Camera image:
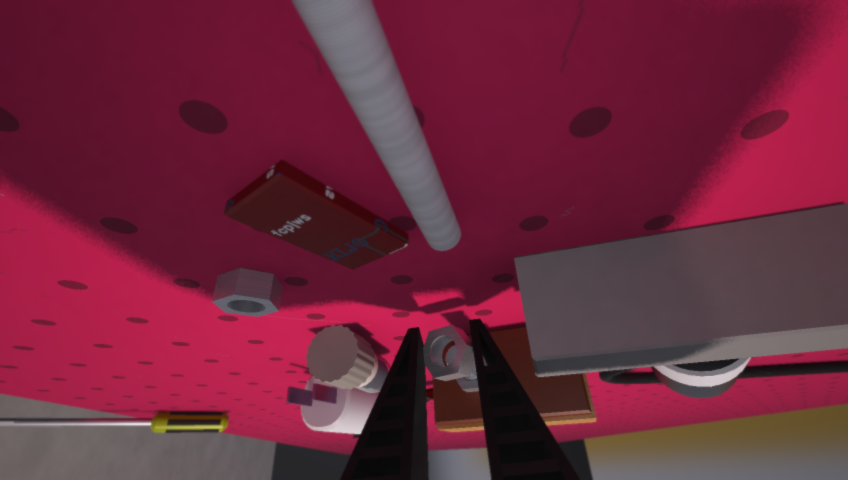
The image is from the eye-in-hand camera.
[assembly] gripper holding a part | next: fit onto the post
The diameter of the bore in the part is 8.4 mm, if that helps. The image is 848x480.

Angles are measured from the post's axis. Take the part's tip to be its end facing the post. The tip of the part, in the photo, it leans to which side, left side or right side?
right
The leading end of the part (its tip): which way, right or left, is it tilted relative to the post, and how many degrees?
Right, 12°
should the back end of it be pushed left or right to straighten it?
right
